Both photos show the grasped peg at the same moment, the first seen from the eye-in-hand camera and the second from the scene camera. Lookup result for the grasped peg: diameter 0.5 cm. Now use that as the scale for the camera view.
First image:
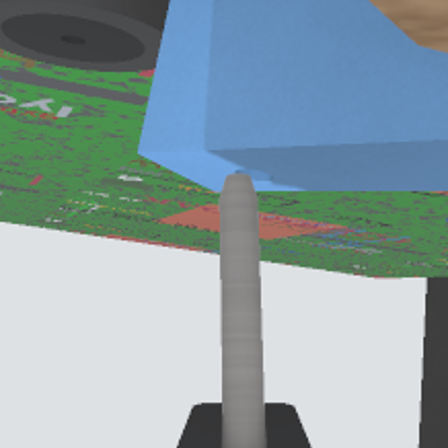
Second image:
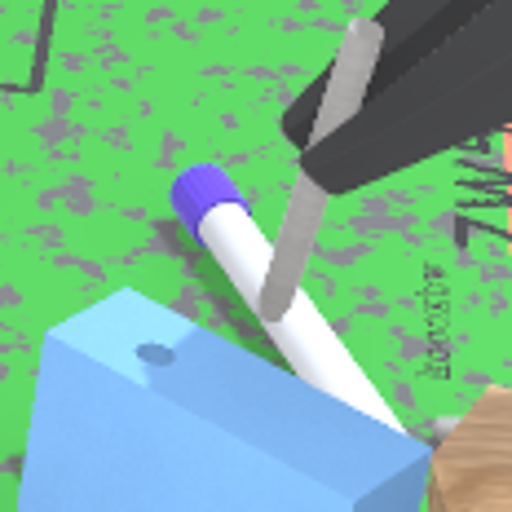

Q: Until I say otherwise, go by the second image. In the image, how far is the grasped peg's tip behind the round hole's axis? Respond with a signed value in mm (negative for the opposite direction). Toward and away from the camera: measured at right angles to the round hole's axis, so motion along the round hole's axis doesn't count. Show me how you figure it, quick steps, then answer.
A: The second image: tip at [270, 314], round hole at [155, 354]
The first image: tip at [238, 176], round hole at [254, 175]
Let g be the gap along the axis, d the offset away from the second image's camera, and s the offset to the right in the second image
s ≈ 15.1 mm
In the second image it looks 8.8 mm out along the axis: 0.85 g + 0.53 d - 0.01 s = 8.8
In the first image it looks -2.1 mm across the axis (right is positive): -0.92 d + 0.39 s = -2.1
Solving: g = 5.1 mm, d = 8.7 mm
Answer: 8.7
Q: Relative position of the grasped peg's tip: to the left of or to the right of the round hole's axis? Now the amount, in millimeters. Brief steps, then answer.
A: Tip at [270, 314], round hole at [155, 354]
Gap along the axis ≈ 5.2 mm
Pushed straight in, it lands at [264, 344]
Its miss has a component of 105.4 px to the right
Scale that way ≈ 6.99 px/mm
Offset = 105.4 / 6.99 = 15.1 mm
Answer: right, 15.1 mm
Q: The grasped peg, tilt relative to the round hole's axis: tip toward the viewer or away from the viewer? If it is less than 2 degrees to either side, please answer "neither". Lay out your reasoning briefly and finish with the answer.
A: If it were straight, the grasped peg would be seen about 59° from end-on
It's seen about 50° from end-on
Its back end leans 59 - 50 = 9° toward the viewer, so its tip points away from the viewer
Answer: away
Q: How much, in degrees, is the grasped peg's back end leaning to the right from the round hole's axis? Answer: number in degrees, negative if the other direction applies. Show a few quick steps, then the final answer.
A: Tip at [270, 314]
50 mm back along its center line: [360, 48]
If it were straight, that would be at [330, 10]
The difference has a component of 34.9 px to the right
At about 7.45 px/mm, that's 34.9 / 7.45 = 4.7 mm
Its back end leans asin(4.7 / 50) = 5° that way, so its tip points to the left
Answer: 5
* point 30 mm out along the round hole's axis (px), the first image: [220, 380]
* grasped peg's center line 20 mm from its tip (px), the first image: [241, 334]
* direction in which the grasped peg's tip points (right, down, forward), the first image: [0.00, -0.93, 0.37]
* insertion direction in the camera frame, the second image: [-0.07, 0.89, 0.45]
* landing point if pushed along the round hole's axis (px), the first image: [244, 139]
